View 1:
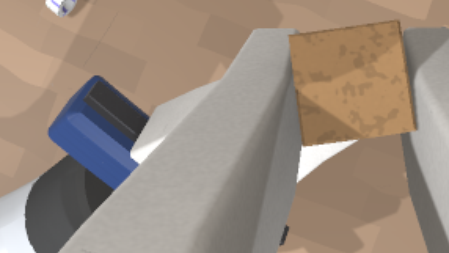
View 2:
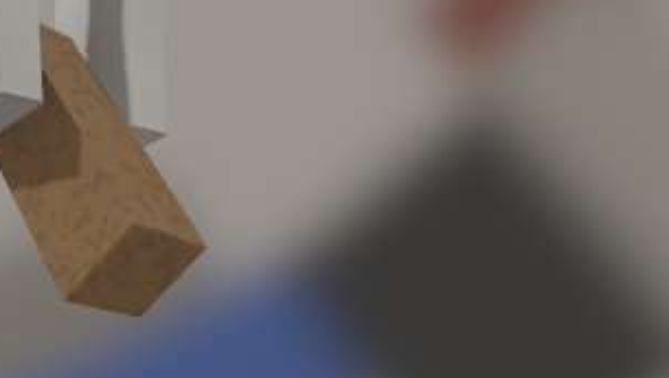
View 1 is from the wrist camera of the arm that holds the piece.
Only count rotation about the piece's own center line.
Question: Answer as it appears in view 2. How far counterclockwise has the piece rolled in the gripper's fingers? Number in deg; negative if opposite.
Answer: -8
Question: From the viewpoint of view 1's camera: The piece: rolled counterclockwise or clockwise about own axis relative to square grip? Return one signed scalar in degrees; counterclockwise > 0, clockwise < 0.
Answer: +8
